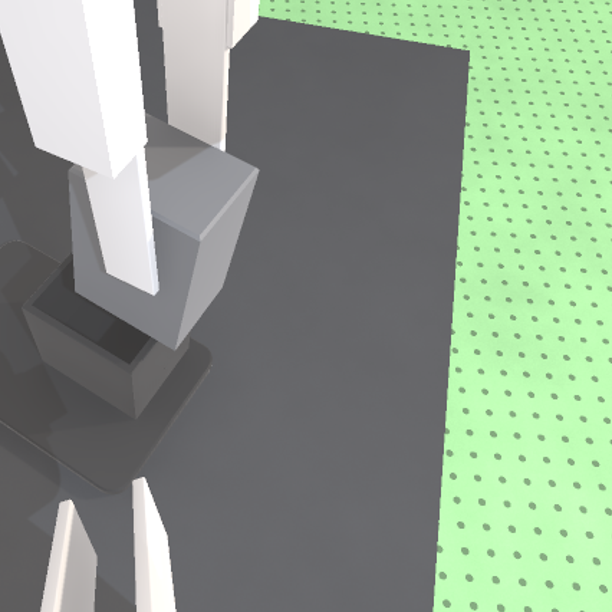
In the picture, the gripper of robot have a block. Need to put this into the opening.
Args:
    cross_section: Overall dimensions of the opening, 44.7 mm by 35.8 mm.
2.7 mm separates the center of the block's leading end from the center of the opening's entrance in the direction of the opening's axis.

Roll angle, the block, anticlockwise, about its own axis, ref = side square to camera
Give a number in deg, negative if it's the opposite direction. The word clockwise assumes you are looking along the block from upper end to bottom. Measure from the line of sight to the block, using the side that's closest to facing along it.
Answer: -27

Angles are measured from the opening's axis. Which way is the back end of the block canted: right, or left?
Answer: It's canted right.

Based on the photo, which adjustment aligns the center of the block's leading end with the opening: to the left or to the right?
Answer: left

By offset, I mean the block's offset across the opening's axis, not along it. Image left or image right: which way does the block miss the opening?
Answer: Image right

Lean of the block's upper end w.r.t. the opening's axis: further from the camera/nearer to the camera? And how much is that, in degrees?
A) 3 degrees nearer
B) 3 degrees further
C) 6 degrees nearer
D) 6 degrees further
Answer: B

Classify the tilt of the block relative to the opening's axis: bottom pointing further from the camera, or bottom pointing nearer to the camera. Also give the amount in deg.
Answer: 3 degrees nearer

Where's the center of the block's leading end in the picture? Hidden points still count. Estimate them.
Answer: (149, 291)

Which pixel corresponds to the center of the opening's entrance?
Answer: (108, 299)

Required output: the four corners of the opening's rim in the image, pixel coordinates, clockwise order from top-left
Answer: (89, 240), (184, 293), (129, 364), (31, 304)

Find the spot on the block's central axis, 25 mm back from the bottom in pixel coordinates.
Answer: (155, 245)

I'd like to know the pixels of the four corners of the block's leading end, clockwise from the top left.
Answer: (128, 239), (218, 289), (173, 349), (78, 292)

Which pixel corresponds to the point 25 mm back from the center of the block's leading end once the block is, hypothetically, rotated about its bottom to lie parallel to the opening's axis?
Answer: (148, 248)

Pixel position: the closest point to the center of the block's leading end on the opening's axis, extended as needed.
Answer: (107, 295)

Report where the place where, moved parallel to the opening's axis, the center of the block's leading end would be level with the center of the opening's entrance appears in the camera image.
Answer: (149, 295)
